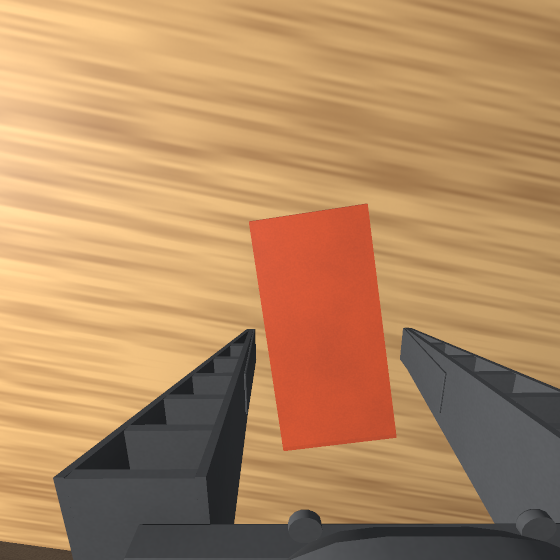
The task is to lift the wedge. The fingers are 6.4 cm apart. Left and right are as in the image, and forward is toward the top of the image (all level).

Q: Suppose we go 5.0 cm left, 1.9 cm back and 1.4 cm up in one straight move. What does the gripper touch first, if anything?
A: The wedge
